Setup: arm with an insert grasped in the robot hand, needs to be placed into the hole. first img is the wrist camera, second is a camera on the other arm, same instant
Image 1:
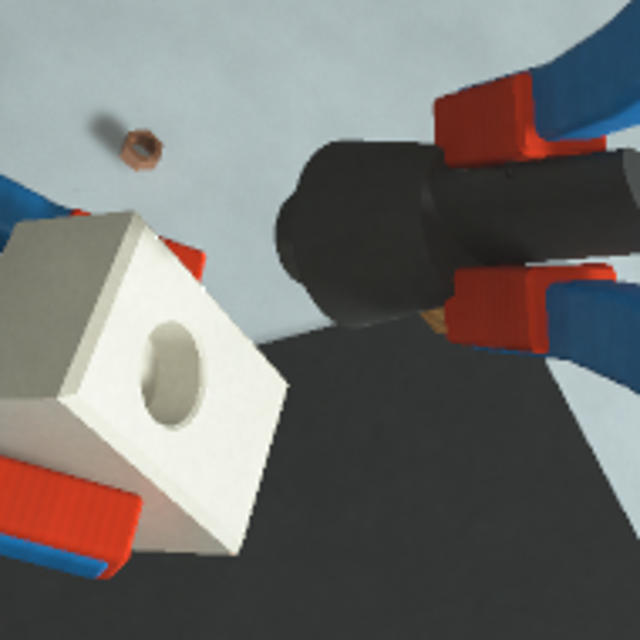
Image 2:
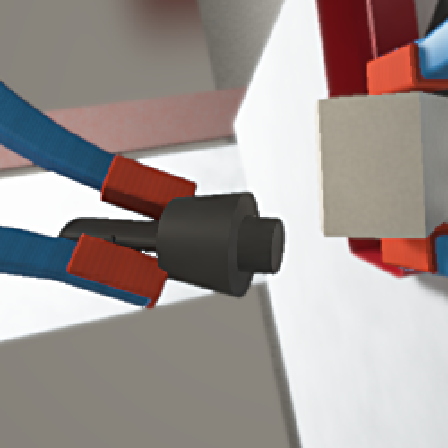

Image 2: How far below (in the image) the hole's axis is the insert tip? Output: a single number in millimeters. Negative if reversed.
15.2
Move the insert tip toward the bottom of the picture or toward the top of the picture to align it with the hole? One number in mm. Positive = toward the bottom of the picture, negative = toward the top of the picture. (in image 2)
-15.2
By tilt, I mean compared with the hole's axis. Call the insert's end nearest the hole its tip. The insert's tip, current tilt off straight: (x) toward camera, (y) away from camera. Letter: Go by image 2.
y
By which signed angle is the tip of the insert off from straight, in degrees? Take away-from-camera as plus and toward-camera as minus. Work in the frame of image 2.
+9°
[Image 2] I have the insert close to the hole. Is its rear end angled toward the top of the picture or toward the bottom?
Top
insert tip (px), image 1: (305, 238)
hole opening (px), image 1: (175, 372)
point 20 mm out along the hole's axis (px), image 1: (344, 368)
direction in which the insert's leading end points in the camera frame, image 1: [-0.80, 0.13, 0.59]
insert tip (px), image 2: (278, 246)
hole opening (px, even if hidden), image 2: (340, 159)
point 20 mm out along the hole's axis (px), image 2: (237, 162)
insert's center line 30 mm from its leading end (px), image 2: (124, 234)
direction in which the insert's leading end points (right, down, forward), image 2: [0.98, 0.05, -0.19]
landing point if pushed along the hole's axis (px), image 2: (342, 247)
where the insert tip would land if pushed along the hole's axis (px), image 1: (211, 245)
